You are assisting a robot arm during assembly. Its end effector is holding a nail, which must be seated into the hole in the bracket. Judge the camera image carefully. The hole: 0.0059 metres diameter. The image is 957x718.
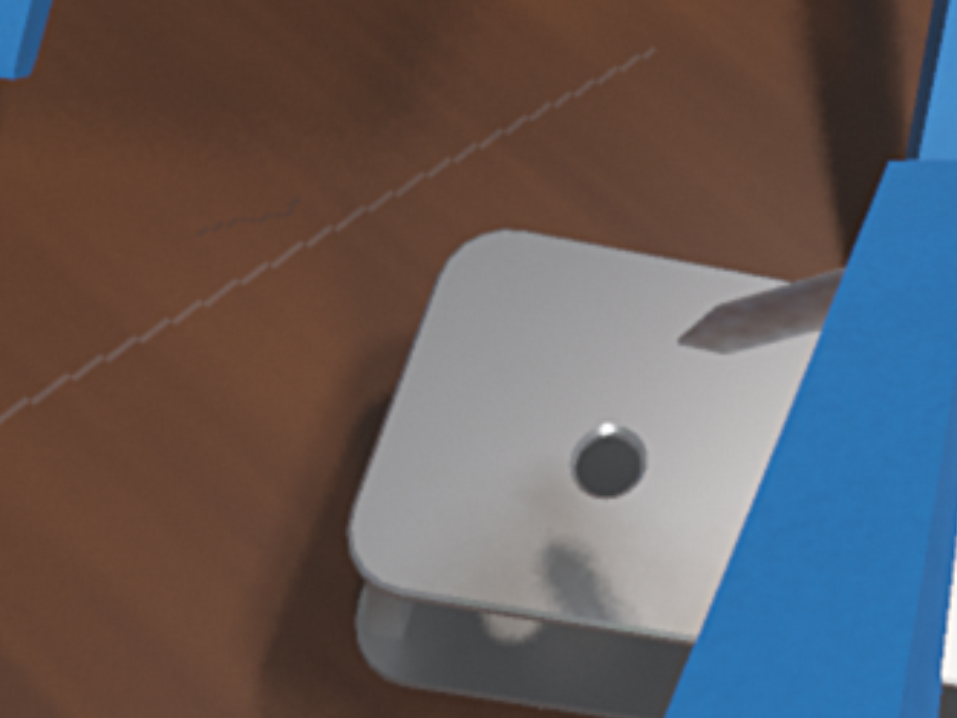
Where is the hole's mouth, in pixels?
(609, 461)
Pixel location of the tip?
(679, 341)
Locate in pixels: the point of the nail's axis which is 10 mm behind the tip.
(757, 320)
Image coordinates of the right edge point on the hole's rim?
(641, 465)
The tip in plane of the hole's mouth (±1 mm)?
no
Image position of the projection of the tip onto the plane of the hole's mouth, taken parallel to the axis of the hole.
(651, 473)
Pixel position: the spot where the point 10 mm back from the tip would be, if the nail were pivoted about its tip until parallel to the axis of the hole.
(692, 282)
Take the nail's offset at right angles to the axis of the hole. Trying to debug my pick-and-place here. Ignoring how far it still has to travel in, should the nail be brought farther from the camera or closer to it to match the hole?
Farther
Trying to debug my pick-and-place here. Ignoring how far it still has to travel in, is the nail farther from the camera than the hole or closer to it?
Closer
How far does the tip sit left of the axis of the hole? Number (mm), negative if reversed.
-4
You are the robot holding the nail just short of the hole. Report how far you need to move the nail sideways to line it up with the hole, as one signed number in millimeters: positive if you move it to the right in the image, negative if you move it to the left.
-4 mm
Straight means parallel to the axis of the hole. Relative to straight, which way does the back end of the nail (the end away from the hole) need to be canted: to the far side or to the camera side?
Far side
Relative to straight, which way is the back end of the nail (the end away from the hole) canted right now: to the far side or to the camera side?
Camera side
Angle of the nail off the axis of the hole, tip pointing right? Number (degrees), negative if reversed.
-33
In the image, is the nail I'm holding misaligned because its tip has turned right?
No
